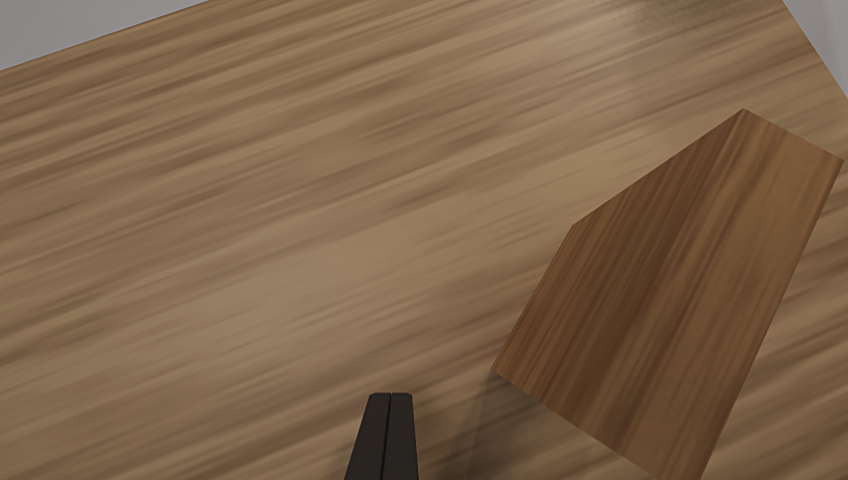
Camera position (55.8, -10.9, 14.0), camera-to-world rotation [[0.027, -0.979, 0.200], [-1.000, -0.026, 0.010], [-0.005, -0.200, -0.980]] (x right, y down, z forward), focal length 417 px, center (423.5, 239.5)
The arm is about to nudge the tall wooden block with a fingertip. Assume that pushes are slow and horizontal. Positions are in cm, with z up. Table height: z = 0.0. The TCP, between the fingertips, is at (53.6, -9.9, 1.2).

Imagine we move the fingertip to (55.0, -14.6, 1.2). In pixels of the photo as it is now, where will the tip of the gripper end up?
(552, 355)

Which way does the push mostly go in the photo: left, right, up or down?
right

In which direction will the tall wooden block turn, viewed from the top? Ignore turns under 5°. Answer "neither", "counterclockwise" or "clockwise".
counterclockwise
